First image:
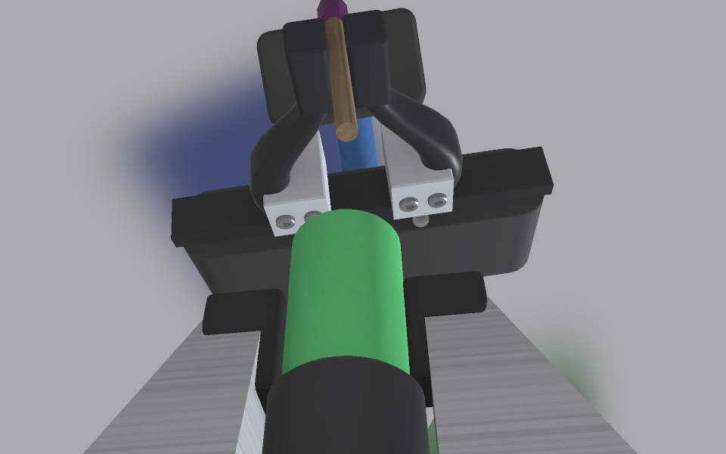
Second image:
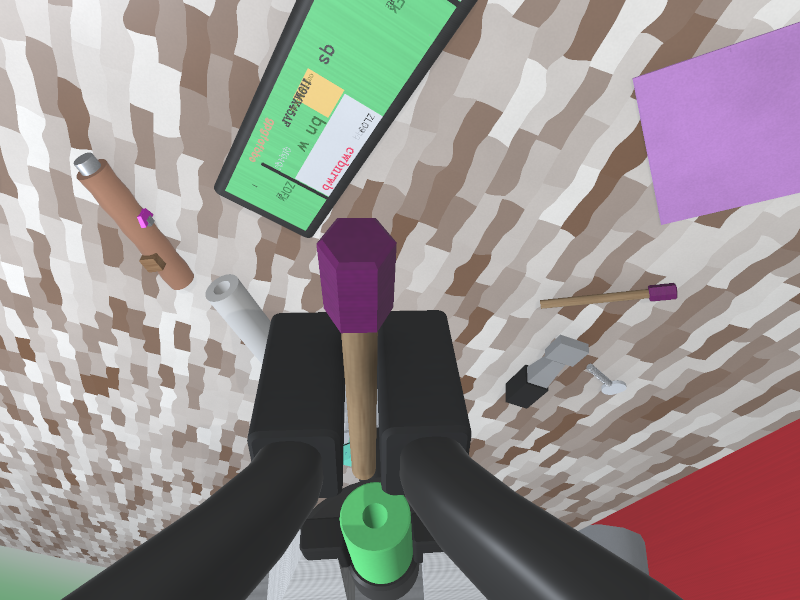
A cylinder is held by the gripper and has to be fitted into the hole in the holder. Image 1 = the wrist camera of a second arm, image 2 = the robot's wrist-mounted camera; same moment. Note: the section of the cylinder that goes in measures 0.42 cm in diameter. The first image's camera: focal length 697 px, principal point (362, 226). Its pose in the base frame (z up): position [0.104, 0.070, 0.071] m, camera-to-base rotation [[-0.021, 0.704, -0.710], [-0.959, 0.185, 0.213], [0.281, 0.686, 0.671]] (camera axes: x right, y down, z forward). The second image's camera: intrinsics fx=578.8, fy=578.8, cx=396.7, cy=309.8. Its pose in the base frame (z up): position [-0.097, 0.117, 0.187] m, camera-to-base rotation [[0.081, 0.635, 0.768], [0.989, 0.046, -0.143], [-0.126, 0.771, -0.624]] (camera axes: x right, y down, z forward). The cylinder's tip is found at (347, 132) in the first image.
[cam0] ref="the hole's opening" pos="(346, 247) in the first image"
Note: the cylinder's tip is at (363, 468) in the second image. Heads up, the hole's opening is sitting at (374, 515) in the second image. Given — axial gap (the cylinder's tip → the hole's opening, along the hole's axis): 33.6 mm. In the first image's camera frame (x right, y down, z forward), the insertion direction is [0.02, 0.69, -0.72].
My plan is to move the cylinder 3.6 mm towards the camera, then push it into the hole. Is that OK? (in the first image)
Not yet. Tilt the cylinder's tail end 4° right and 4° towards the camera, pivoting on its tip. Then make that move, and push it straight in.
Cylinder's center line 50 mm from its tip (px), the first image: (333, 21)
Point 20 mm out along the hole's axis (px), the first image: (346, 162)
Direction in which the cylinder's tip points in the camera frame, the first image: [0.08, 0.64, -0.77]
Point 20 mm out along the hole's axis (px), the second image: (367, 480)
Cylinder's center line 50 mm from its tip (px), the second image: (358, 299)
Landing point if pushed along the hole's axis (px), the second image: (376, 531)
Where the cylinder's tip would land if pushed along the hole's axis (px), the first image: (347, 263)
